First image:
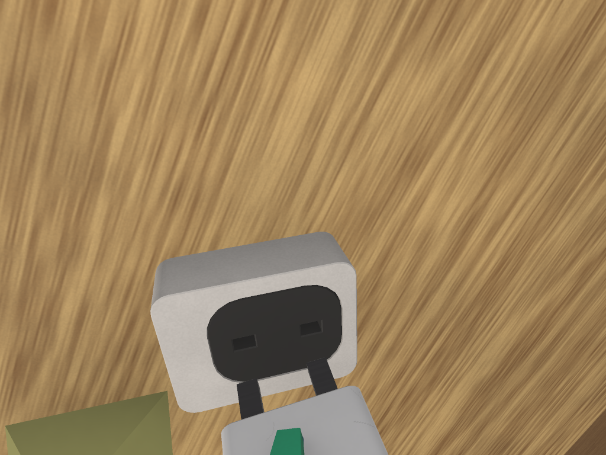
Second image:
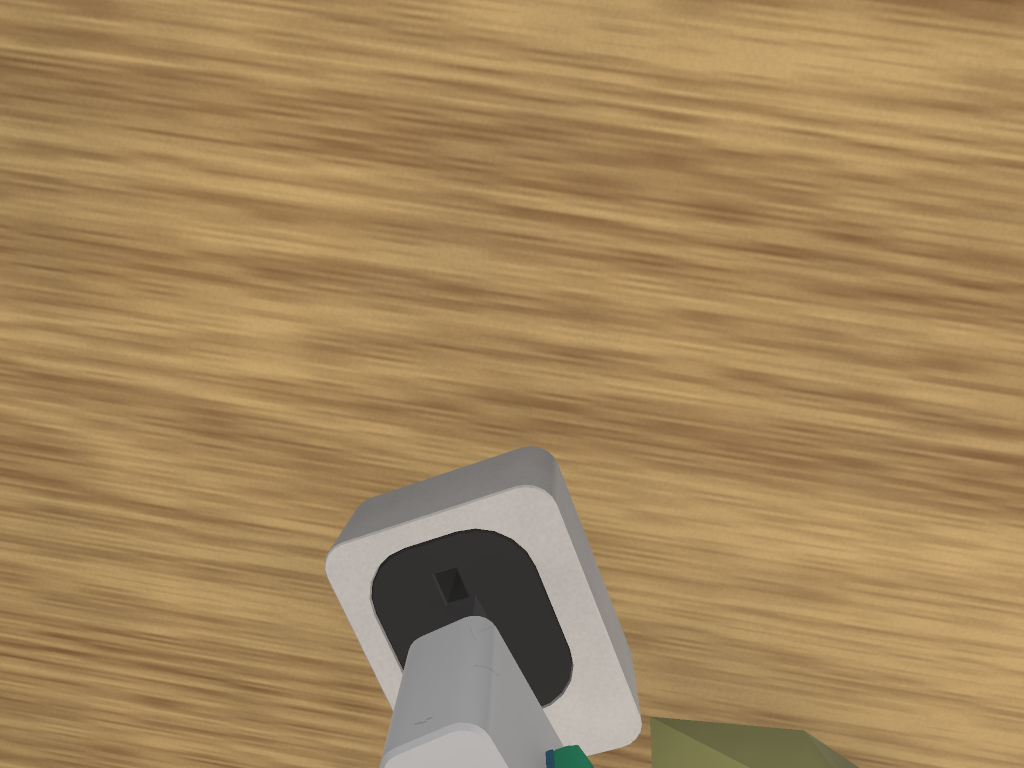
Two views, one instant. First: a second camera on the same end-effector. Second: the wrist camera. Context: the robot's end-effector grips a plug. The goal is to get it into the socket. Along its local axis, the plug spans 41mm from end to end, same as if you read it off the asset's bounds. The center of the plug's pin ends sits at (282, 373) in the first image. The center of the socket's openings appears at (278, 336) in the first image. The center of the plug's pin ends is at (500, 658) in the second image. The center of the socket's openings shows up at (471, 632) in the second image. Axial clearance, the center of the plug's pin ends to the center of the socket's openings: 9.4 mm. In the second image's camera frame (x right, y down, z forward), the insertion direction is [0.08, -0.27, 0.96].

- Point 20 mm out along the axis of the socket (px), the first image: (291, 383)
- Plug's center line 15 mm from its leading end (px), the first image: (293, 415)
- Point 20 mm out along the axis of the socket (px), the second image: (457, 701)
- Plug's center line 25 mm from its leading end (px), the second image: (495, 760)
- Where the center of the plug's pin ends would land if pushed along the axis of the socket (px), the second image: (504, 628)
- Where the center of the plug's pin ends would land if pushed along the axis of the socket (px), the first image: (276, 352)
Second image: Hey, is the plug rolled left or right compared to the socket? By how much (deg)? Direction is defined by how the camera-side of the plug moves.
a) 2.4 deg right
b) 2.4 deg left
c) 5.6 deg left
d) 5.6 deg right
c
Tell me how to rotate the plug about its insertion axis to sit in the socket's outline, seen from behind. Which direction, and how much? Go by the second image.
Clockwise, 5.6 degrees
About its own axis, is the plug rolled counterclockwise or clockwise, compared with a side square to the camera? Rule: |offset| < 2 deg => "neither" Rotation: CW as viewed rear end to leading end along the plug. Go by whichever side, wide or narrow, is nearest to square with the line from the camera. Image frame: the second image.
Counterclockwise
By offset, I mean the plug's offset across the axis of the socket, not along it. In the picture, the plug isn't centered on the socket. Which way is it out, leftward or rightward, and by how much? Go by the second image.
Rightward, 6.4 mm
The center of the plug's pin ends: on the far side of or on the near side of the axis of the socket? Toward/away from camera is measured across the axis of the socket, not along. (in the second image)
Near side
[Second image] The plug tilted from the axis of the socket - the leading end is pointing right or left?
Left
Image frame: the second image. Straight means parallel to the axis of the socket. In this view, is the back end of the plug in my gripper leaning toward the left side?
No
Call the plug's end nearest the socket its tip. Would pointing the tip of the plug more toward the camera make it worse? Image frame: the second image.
No
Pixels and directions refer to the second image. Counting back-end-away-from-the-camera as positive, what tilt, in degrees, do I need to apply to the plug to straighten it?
1.9 degrees
